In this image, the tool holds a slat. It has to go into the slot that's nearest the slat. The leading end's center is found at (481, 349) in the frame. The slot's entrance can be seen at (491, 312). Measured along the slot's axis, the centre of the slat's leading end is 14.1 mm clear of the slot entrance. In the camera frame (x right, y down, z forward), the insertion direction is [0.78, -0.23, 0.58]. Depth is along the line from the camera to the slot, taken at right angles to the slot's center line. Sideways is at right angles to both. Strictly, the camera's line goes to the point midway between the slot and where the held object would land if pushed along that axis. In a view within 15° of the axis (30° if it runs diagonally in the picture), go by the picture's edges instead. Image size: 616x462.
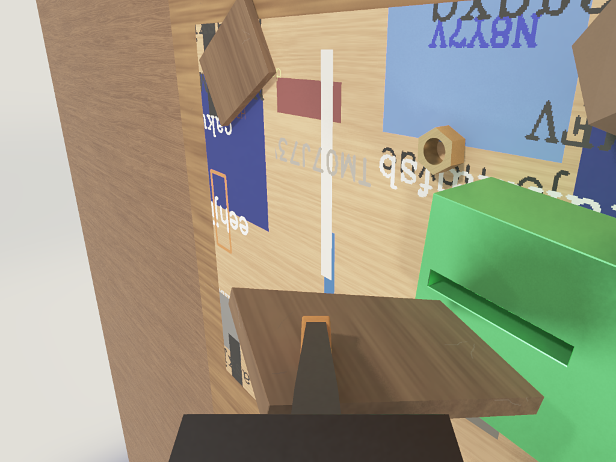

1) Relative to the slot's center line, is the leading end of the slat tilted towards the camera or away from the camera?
towards
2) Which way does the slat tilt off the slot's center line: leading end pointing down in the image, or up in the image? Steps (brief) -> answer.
Leading end at (481, 349)
50 mm back along its center line: (357, 346)
If it were straight, that would be at (383, 411)
The difference has a component of 69.5 px up in the image
At about 3.4 px/mm, that's 69.5 / 3.4 = 20.4 mm
Its rear end leans asin(20.4 / 50) = 24° that way, so its leading end points down in the image
Answer: down
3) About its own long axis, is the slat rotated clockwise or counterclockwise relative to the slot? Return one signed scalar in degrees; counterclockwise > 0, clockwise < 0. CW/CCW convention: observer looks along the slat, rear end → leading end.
1
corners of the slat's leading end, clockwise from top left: (440, 300), (544, 396), (536, 414), (435, 314)
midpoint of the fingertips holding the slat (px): (316, 342)
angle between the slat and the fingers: 74 degrees
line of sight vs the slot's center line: 40 degrees
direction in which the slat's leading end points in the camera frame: [0.92, 0.10, 0.37]
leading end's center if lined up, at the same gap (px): (469, 325)
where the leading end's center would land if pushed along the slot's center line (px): (503, 335)
